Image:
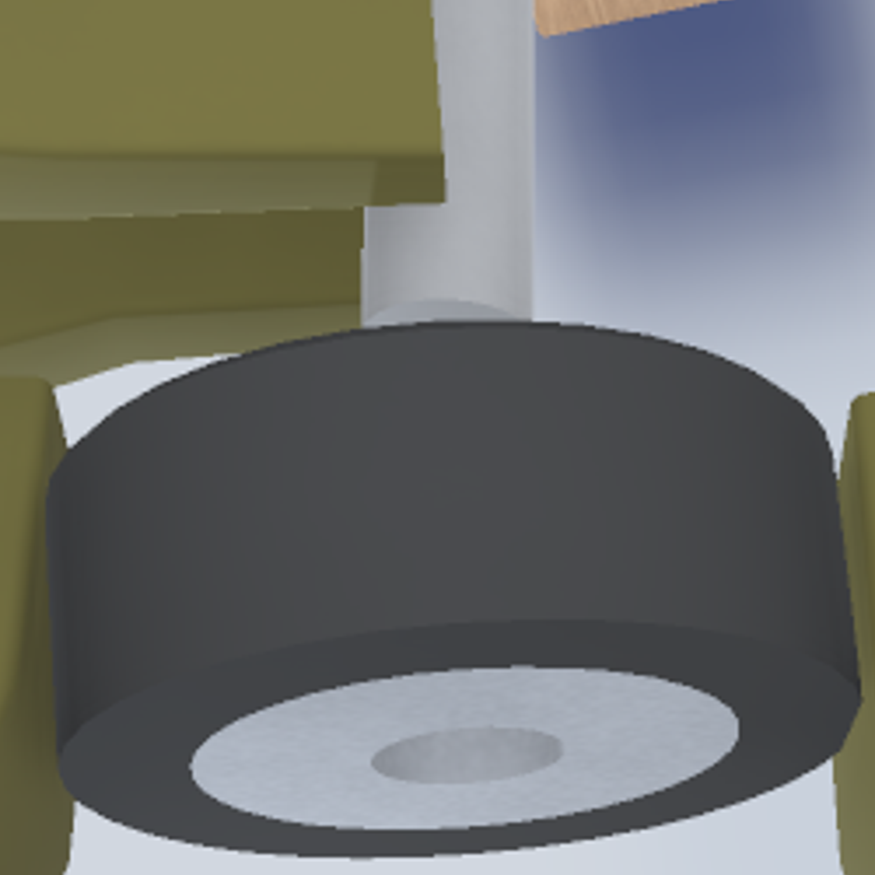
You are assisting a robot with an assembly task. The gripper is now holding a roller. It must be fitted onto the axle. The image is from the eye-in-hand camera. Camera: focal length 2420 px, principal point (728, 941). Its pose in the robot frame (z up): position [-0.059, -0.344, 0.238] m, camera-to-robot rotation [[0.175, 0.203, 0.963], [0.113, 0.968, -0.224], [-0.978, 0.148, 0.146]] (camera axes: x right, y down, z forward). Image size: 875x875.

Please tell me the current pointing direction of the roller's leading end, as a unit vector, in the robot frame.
[-0.02, -1.00, -0.01]
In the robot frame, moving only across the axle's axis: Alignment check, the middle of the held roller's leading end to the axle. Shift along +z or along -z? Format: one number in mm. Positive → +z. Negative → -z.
-0.1
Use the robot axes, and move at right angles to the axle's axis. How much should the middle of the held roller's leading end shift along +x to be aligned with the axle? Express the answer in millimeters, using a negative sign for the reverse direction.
-0.1
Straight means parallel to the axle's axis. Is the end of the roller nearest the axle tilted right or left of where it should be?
left
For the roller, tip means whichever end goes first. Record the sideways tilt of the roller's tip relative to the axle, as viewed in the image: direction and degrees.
Left, 5°
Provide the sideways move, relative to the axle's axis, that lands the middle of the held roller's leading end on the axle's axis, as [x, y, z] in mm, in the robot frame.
[-0.1, 0.0, -0.1]
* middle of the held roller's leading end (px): (446, 492)
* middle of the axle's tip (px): (447, 339)
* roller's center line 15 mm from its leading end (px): (467, 742)
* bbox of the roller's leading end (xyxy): [45, 312, 831, 625]
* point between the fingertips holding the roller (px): (461, 495)
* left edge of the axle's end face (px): (361, 336)
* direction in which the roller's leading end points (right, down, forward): [-0.10, -0.97, 0.20]
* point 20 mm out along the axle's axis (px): (445, 666)
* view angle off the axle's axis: 64°
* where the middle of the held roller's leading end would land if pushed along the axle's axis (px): (447, 340)
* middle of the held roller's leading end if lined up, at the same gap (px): (446, 492)
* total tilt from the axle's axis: 5°
